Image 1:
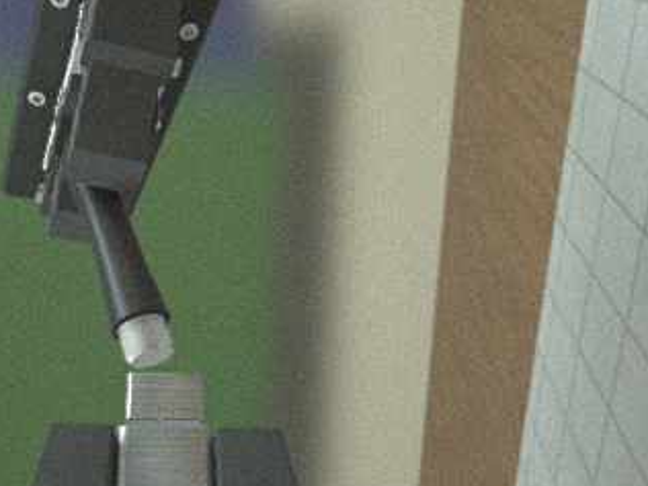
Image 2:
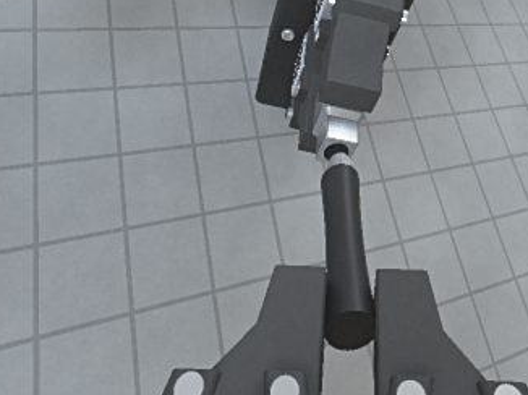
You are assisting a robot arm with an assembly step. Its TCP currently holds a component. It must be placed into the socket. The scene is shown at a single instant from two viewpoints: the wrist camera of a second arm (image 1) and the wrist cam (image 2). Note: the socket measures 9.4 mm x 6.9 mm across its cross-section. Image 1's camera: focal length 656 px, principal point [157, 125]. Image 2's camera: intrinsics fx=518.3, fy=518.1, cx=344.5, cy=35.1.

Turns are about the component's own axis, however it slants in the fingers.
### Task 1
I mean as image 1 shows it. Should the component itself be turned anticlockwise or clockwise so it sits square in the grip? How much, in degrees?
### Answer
15° clockwise
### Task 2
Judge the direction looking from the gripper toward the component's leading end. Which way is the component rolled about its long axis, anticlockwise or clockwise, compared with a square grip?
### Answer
clockwise
